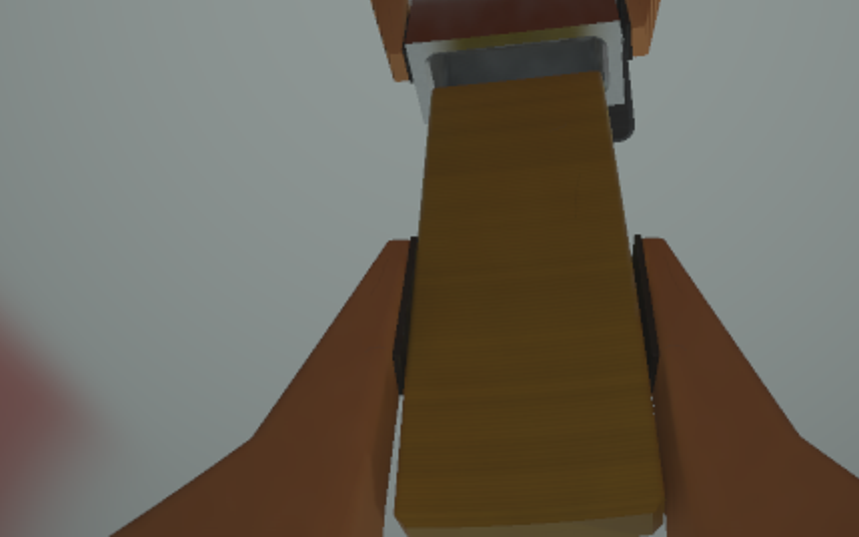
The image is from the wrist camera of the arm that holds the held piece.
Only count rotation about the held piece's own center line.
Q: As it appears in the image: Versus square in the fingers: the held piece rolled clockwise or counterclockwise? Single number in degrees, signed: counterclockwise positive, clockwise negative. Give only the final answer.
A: 6

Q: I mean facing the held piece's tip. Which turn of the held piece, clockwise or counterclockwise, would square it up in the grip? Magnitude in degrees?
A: 6° counterclockwise
